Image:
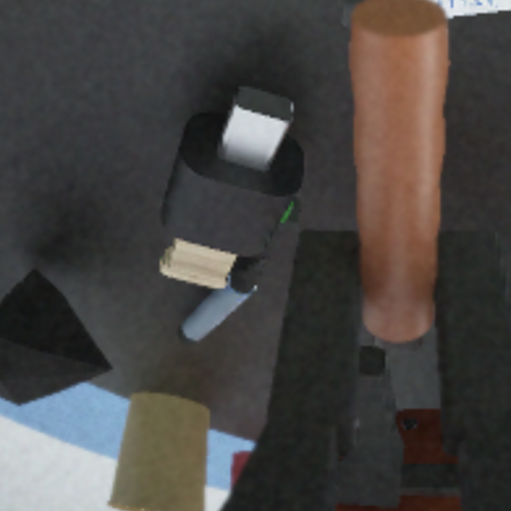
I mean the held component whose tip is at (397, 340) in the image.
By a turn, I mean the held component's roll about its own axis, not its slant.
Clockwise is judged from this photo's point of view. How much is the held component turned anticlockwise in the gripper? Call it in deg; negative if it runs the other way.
-9
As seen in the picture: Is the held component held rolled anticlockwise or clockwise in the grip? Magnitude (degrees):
9 deg clockwise
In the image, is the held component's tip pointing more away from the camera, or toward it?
Away
